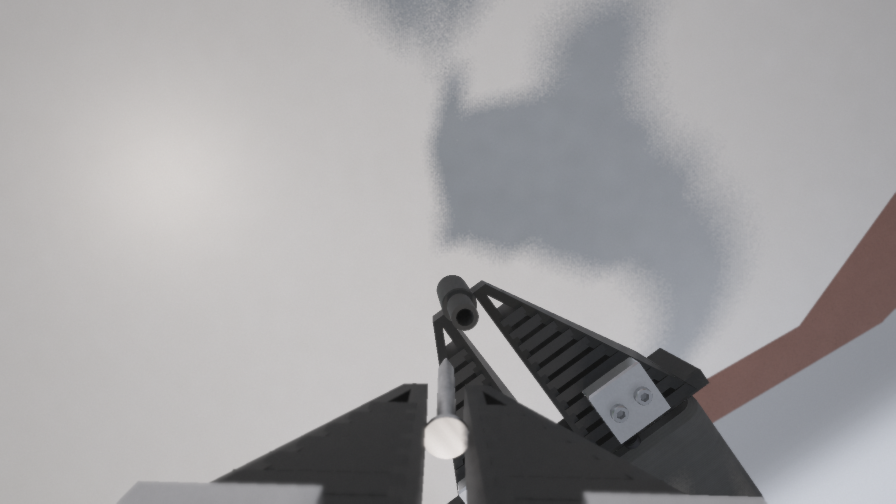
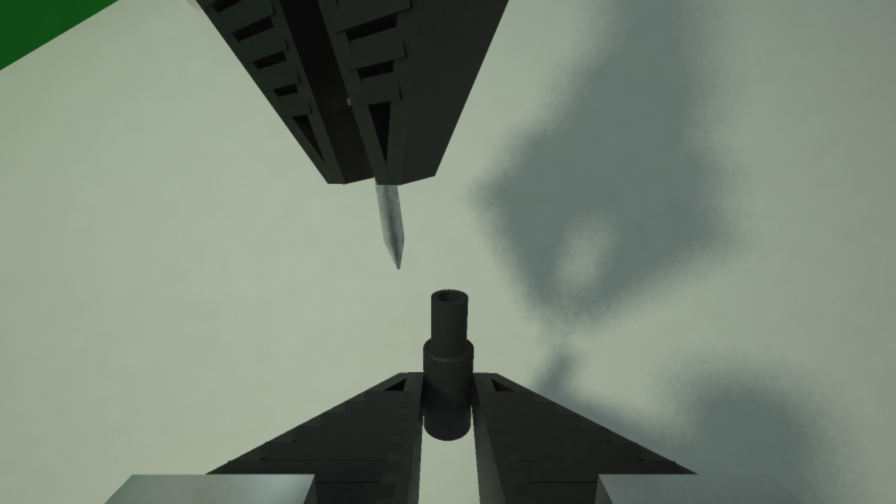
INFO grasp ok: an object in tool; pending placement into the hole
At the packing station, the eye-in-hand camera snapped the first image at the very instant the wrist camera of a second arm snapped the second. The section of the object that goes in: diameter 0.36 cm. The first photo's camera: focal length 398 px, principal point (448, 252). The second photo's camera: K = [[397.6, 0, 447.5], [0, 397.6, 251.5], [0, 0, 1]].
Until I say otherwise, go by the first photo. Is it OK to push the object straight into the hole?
No. Swing the object's back end 6° right, pivoting on its tip. Move the object 7.8 mm right and 5.9 mm towards the camera. Then push it straight in.
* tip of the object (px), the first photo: (445, 359)
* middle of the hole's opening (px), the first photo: (465, 317)
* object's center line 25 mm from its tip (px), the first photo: (446, 425)
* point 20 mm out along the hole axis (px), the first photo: (479, 347)
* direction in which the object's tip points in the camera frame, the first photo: [-0.01, -0.21, 0.98]
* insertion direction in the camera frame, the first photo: [-0.10, -0.14, 0.98]
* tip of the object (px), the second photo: (398, 269)
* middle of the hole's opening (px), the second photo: (449, 296)
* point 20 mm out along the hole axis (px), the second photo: (451, 191)
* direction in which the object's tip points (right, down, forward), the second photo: [0.10, 0.94, 0.31]
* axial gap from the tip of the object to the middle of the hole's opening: 6.8 mm
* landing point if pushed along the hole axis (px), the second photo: (399, 303)
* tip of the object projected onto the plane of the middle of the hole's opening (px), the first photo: (443, 348)
